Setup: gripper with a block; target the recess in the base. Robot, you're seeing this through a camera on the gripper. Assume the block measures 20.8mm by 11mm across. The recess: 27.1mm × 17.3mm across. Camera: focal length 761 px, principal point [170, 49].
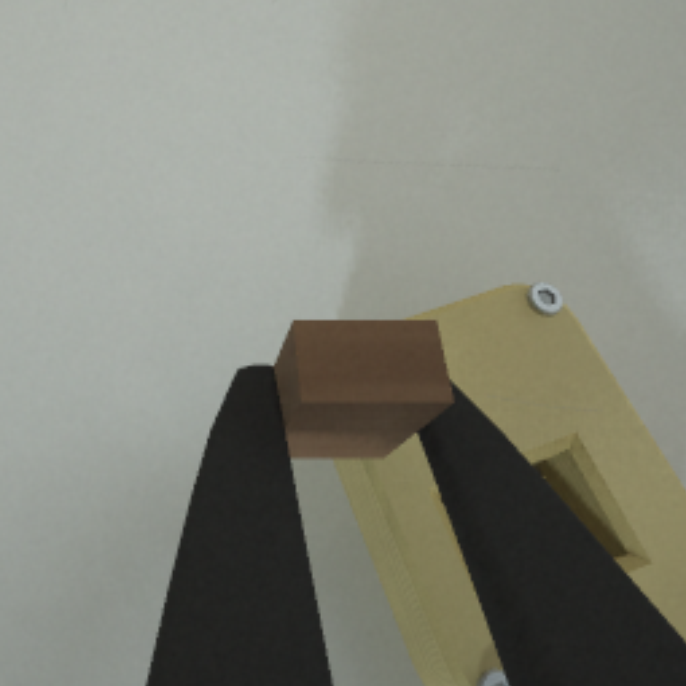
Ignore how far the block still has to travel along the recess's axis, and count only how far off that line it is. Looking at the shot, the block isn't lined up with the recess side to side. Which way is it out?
Left
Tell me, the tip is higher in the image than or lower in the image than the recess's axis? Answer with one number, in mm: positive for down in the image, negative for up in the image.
-15.1
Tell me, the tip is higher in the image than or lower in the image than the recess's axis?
higher
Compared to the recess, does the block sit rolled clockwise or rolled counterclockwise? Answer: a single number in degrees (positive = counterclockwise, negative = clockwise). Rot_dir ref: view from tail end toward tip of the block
-17
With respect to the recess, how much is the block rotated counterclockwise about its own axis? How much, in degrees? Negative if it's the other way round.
-17
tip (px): [321, 424]
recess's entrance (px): [537, 524]
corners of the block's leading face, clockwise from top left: [262, 392], [373, 392], [383, 458], [266, 458]
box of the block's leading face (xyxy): [262, 392, 383, 458]
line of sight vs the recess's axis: 23°
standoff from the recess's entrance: 4.3 mm
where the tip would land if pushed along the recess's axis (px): [317, 429]
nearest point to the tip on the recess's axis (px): [546, 521]
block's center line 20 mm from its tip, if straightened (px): [340, 397]
